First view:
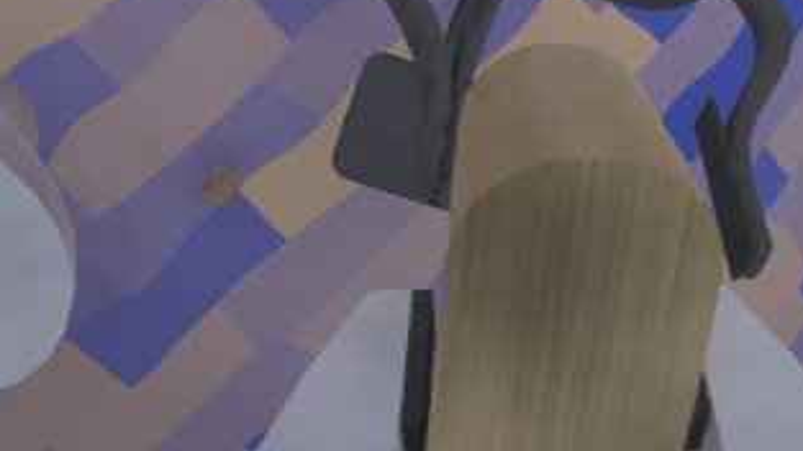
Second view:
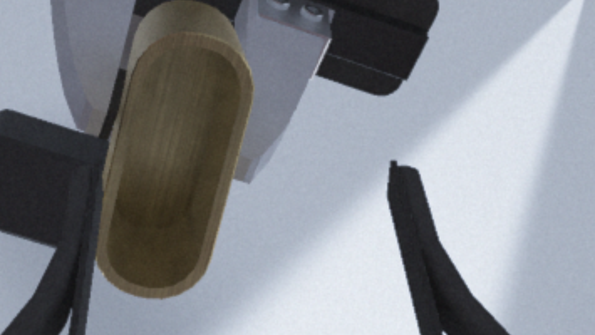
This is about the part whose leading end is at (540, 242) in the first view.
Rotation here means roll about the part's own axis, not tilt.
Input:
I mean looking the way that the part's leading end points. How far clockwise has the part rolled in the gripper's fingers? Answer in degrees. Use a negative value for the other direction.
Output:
6
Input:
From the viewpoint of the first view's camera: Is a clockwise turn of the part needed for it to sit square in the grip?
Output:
No
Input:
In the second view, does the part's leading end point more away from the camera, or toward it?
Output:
Toward
